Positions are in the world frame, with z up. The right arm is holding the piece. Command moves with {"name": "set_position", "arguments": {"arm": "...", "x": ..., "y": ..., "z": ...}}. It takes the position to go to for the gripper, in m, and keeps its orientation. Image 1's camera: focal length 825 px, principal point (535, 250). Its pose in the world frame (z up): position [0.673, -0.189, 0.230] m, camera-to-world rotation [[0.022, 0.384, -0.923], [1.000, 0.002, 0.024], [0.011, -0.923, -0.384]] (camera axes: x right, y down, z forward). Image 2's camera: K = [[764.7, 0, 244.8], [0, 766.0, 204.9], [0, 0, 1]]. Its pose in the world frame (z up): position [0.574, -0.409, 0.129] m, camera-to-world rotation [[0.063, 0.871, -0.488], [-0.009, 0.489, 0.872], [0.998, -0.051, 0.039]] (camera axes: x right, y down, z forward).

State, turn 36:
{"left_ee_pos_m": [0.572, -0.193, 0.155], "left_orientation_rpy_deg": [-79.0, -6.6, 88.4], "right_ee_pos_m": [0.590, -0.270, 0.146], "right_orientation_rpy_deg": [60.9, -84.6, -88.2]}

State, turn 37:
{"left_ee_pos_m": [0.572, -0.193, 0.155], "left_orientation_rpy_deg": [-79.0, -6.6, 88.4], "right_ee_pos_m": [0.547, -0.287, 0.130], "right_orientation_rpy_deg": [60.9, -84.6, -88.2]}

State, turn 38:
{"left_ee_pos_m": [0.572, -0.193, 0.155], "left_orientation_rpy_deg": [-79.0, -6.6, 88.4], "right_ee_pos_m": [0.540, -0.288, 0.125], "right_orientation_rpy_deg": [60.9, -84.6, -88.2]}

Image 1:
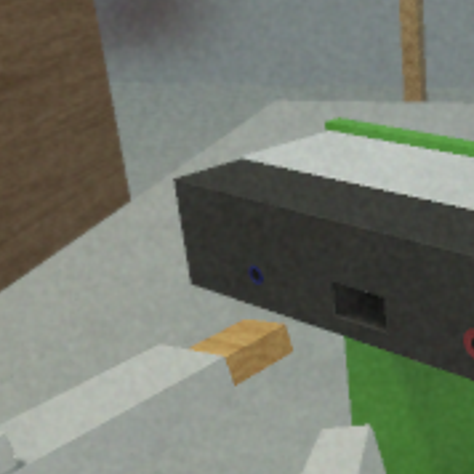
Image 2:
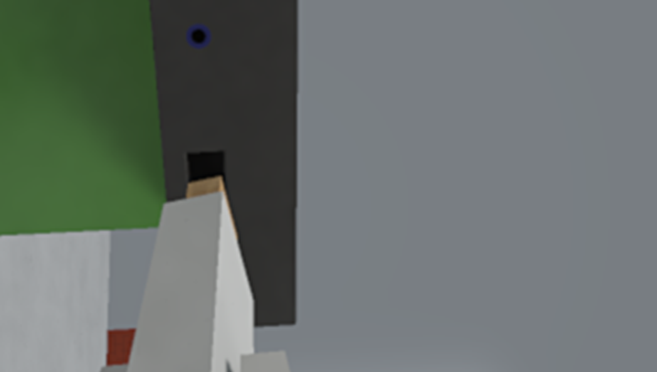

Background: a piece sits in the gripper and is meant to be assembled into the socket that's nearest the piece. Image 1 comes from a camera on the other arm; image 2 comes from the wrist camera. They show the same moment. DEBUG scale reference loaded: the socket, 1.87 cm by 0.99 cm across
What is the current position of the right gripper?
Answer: [0.540, -0.288, 0.125]

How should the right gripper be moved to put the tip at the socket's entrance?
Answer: {"name": "set_position", "arguments": {"arm": "right", "x": 0.522, "y": -0.269, "z": 0.124}}

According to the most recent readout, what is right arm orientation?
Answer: [60.9, -84.6, -88.2]
